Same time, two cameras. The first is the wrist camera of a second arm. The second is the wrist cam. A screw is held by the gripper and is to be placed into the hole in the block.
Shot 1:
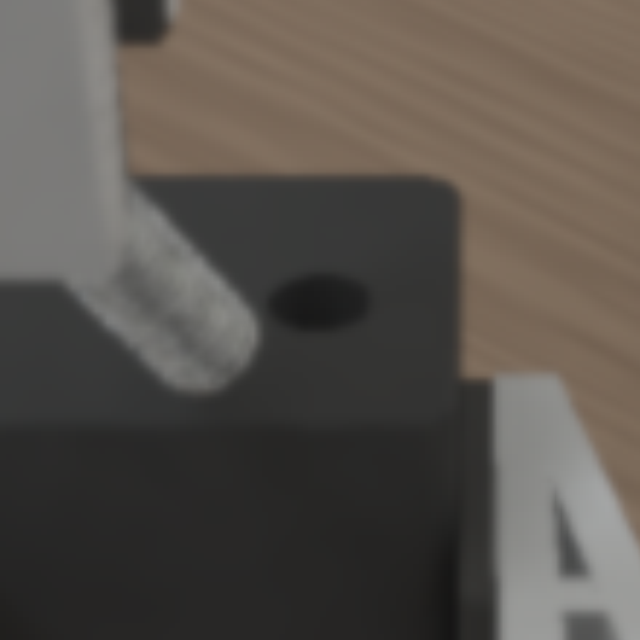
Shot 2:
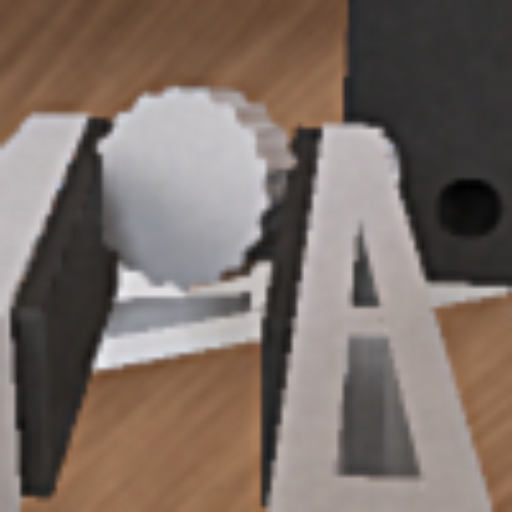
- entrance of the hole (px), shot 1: (319, 302)
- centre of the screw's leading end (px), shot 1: (210, 348)
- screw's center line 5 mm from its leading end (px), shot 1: (166, 303)
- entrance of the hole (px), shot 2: (469, 208)
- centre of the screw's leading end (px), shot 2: (370, 166)
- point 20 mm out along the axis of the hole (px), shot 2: (472, 327)
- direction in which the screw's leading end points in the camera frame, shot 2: [0.37, 0.04, 0.93]
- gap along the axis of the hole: 3.1 mm
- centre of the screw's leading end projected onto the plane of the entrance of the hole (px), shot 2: (372, 150)
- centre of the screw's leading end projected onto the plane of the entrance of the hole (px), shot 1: (214, 393)

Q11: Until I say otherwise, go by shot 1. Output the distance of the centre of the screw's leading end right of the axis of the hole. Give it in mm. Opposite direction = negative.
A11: -6.5

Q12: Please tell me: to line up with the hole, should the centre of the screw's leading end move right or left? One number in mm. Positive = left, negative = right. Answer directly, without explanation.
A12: -6.5

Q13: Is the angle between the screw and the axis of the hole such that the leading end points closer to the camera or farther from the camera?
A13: farther

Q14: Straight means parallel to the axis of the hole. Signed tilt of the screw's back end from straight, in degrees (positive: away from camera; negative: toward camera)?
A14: -21°

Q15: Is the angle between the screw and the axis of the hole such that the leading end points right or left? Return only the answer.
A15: right

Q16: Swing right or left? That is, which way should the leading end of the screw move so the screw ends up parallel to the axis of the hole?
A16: left

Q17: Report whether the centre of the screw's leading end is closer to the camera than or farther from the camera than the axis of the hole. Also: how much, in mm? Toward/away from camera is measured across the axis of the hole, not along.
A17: closer, 8.5 mm

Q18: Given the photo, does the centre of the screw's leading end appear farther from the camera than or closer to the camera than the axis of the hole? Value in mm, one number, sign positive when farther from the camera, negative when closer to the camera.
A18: -8.5
